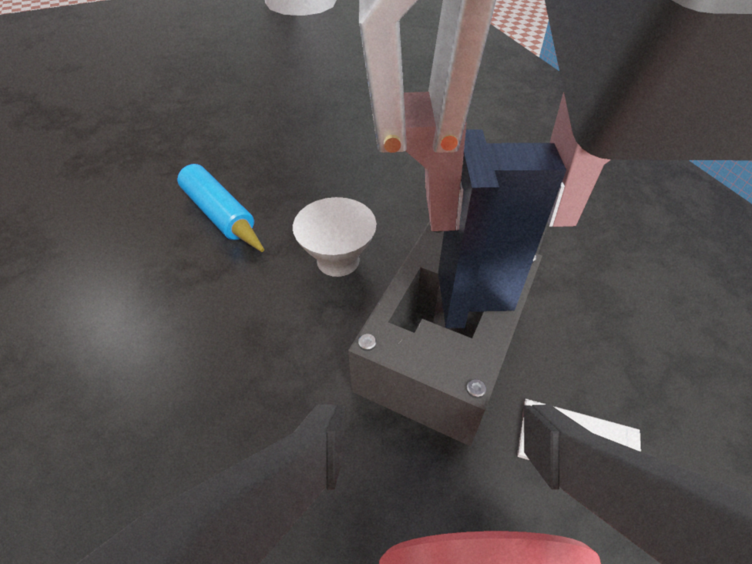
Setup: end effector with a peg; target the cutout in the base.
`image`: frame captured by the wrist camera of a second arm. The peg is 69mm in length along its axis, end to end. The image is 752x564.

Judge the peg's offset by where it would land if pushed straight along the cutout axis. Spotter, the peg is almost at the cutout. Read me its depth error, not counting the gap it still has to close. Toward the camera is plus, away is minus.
-6.5 mm
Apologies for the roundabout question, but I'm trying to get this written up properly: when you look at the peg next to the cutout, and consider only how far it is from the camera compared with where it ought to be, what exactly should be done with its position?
Move it closer to the camera
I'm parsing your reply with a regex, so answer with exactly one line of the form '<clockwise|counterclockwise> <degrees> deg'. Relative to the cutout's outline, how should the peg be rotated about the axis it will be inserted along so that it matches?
clockwise 28 deg
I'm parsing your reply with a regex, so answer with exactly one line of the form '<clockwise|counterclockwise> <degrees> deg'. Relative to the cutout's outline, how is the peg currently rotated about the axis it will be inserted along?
counterclockwise 28 deg
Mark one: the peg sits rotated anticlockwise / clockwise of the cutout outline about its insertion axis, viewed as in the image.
anticlockwise
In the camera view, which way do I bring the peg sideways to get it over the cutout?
To the left
